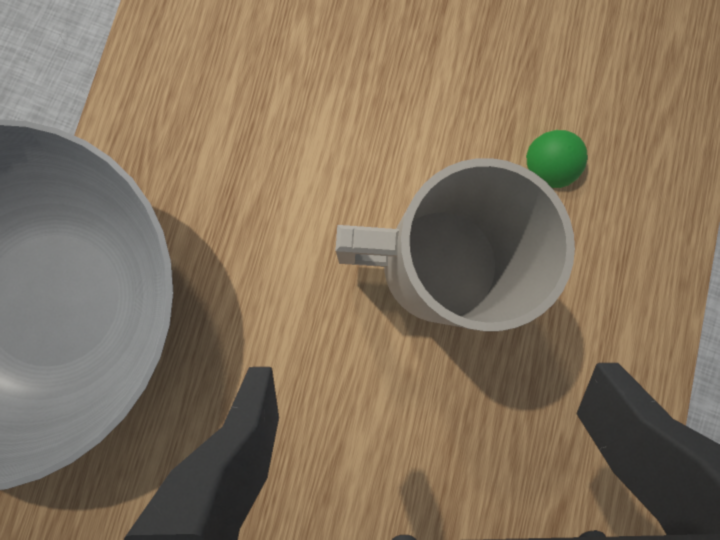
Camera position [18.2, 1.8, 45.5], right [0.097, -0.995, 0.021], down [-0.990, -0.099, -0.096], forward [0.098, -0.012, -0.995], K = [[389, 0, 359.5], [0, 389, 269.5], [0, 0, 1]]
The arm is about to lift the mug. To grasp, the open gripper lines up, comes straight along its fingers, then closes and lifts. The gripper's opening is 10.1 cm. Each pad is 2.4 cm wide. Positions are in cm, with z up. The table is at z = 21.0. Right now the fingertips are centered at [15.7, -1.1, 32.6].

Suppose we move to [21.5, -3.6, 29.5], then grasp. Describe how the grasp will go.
It's held firmly, and lifts cleanly.
